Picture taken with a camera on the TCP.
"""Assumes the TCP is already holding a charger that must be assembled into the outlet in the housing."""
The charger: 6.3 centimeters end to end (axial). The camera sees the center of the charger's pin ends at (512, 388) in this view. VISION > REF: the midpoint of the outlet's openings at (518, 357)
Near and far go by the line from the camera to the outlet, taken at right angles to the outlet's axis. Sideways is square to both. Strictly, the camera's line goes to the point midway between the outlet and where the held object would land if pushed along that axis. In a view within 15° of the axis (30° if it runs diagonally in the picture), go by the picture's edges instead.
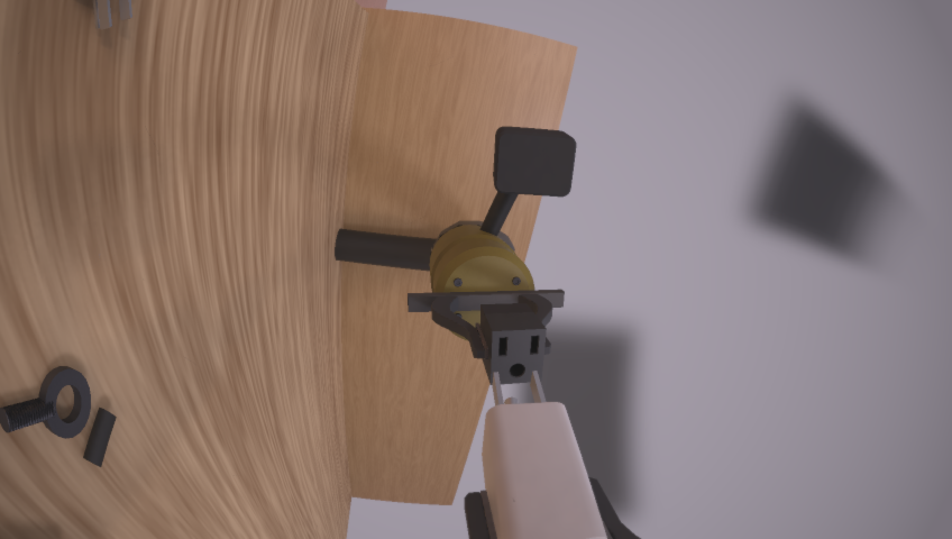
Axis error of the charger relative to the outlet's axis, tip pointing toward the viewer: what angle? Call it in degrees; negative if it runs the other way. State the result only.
10.2
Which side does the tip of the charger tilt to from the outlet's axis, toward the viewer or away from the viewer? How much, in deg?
Toward, 10.2°
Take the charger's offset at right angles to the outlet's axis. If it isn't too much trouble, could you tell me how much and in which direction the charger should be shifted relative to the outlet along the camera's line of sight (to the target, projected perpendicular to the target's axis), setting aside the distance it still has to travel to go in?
3.8 mm away from the camera
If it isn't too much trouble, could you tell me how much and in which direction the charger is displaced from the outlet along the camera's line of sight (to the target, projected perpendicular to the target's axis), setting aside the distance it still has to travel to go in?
3.8 mm toward the camera
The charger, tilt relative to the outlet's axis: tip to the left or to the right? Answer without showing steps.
Right
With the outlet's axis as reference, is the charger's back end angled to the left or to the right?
Left
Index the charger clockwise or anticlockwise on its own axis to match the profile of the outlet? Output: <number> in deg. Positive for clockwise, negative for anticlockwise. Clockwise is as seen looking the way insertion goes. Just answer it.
-0.5
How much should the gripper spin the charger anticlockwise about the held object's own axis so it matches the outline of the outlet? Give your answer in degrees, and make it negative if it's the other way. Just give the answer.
0.5
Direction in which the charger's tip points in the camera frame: [-0.07, -0.46, 0.88]
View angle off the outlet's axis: 30.7°
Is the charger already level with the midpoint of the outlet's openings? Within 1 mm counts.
No
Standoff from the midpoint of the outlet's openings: 23.6 mm
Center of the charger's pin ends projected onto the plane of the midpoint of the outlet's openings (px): (499, 357)
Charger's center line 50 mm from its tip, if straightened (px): (558, 498)
